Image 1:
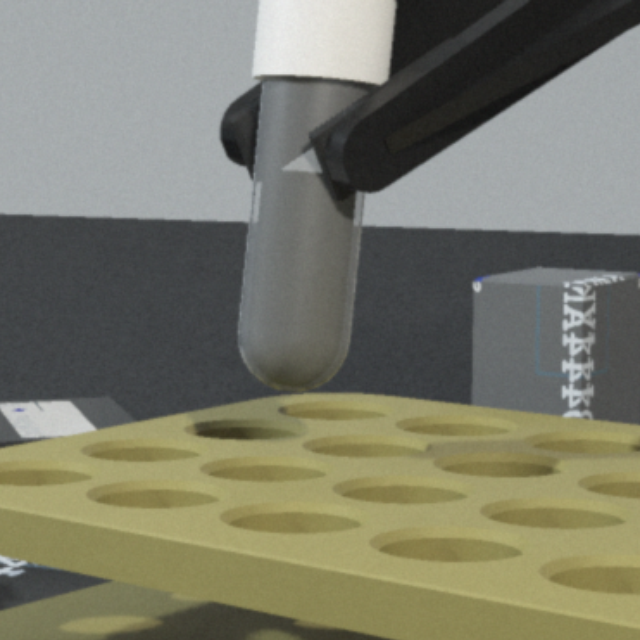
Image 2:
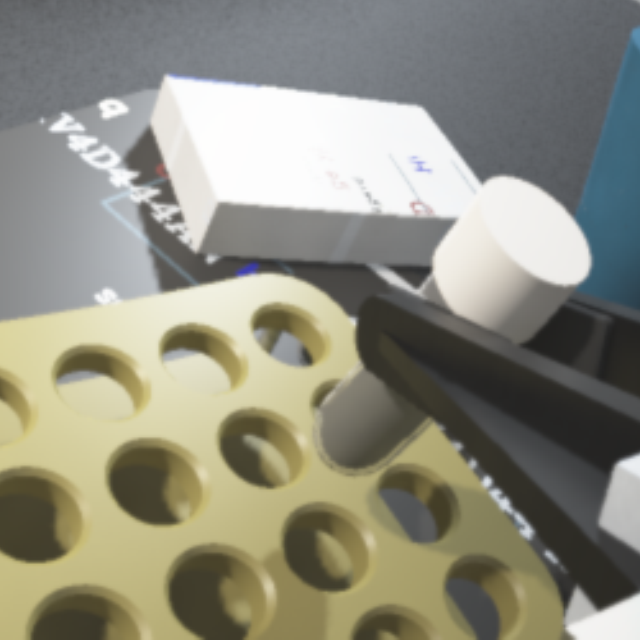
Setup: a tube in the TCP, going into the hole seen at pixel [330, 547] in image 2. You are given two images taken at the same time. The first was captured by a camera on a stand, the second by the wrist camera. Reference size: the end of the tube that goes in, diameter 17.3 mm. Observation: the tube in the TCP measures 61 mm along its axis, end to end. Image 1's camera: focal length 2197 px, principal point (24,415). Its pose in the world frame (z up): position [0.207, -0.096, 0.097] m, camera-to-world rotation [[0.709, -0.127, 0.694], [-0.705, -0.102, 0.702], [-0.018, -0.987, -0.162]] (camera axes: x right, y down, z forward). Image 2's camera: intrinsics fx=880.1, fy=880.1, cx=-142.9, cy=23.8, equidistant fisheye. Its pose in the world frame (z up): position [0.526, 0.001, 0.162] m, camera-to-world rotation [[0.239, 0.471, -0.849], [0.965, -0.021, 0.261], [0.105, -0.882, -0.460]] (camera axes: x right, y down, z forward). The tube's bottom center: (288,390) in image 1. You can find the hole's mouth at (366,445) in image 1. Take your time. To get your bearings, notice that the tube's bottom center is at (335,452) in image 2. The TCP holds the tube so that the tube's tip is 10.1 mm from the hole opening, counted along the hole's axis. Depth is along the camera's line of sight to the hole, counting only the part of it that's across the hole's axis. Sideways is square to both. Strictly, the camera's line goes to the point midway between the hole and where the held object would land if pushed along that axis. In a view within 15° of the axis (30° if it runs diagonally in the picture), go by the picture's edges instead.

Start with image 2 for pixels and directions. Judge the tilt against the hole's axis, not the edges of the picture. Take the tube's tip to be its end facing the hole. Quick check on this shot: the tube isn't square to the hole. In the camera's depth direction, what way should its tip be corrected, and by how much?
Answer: Toward the camera, 3.8°
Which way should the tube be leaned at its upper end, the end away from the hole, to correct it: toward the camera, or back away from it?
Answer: Back away from it
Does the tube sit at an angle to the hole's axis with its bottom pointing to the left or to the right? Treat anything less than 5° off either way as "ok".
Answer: left
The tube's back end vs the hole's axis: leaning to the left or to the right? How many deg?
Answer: right, 7.4°
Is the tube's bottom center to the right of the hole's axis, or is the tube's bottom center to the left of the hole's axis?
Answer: left
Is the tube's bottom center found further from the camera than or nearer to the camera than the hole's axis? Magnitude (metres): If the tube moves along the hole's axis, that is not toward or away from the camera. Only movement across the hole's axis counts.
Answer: further, 0.0097 m
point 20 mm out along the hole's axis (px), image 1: (367,320)
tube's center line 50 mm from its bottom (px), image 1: (321,66)
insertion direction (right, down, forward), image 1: [0.02, 0.99, 0.16]
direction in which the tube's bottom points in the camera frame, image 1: [-0.09, 0.99, 0.07]
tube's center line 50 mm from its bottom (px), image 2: (497,278)
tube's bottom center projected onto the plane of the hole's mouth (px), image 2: (312,483)
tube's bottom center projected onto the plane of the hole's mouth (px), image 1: (288,454)
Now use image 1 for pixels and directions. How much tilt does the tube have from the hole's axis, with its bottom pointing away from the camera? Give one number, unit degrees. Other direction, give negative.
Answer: -6.2
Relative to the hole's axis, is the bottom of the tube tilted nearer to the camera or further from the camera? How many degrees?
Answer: nearer, 6.2°
